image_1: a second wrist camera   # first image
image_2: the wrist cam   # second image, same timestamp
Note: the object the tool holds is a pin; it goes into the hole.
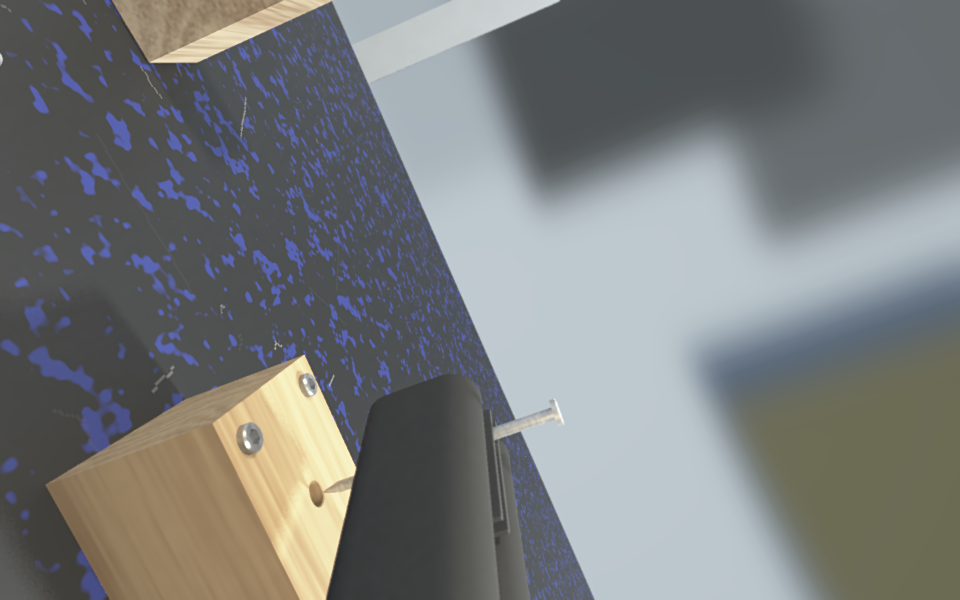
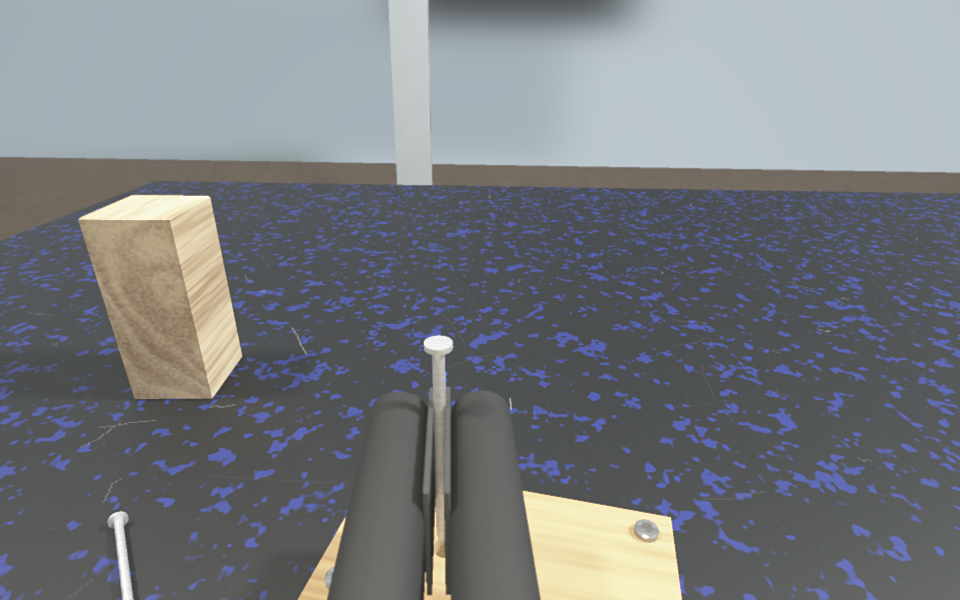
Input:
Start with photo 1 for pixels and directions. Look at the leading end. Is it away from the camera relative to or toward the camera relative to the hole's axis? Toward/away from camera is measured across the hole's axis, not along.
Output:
toward
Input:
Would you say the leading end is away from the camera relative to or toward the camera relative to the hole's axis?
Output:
toward
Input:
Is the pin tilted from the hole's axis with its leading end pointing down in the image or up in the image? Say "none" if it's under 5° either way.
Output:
none
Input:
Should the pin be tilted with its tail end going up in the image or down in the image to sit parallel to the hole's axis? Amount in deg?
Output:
0°
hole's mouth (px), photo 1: (316, 493)
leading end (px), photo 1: (323, 492)
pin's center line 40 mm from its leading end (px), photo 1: (526, 422)
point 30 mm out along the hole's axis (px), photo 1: (465, 442)
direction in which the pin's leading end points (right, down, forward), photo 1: [-0.93, 0.35, 0.11]
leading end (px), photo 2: (442, 544)
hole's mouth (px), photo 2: (445, 546)
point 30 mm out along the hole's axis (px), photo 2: (443, 427)
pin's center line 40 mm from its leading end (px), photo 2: (438, 374)
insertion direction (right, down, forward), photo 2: [-0.02, 0.91, 0.42]
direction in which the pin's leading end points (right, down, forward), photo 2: [-0.02, 0.91, 0.42]
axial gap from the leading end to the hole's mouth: 1.9 mm
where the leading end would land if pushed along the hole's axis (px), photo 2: (442, 551)
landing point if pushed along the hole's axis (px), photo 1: (313, 495)
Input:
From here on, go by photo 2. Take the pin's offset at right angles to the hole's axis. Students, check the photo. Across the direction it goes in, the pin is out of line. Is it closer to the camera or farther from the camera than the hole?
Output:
Closer
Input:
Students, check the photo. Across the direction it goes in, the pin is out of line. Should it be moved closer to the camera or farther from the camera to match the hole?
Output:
Farther
